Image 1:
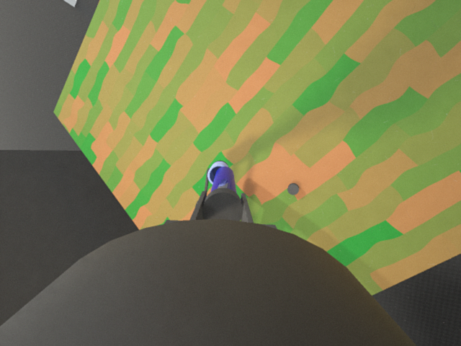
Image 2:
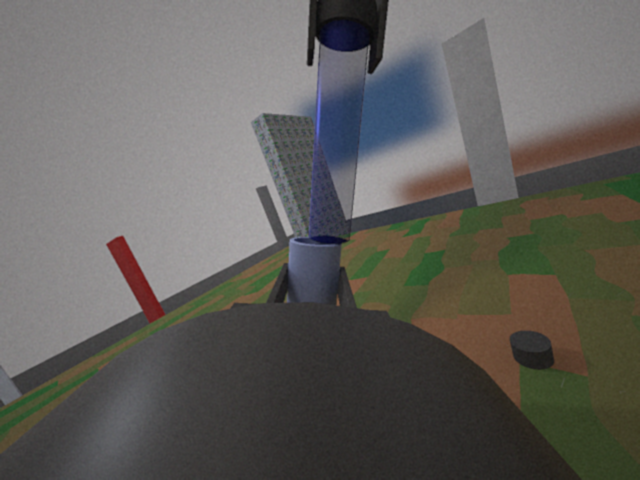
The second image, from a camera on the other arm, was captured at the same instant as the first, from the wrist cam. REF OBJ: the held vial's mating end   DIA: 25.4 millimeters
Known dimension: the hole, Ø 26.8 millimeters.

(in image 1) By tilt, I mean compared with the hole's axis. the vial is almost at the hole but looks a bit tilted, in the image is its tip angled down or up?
its tip is angled up.
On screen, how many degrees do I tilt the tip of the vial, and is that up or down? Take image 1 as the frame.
4°, down
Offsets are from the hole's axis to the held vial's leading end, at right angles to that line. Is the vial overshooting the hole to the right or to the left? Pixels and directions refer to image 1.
right
